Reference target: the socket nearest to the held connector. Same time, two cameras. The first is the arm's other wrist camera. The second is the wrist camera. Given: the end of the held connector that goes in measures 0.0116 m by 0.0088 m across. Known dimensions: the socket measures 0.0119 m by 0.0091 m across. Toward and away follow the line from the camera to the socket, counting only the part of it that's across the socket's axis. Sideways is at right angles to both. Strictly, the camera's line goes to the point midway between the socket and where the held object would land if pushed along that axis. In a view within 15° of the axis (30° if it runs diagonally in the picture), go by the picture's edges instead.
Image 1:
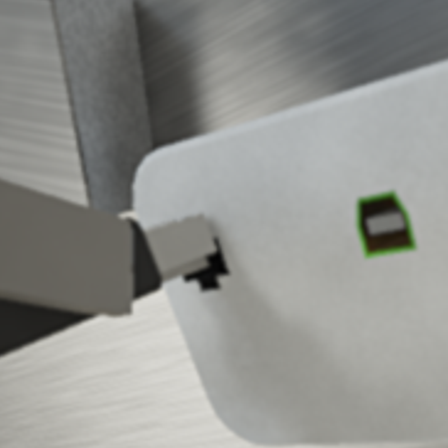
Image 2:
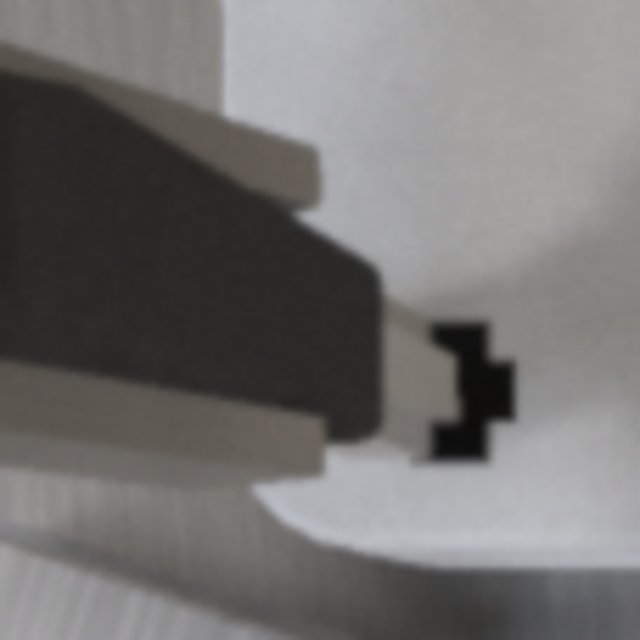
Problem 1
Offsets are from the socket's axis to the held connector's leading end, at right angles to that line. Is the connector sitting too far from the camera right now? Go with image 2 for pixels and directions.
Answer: Yes
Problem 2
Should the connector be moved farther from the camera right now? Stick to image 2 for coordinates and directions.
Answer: No
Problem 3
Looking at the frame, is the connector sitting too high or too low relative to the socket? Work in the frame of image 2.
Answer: Too low
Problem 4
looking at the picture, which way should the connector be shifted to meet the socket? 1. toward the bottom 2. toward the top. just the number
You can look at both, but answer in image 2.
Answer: 2
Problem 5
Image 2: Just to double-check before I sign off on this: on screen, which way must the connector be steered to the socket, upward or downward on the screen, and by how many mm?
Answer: Upward, 2 mm
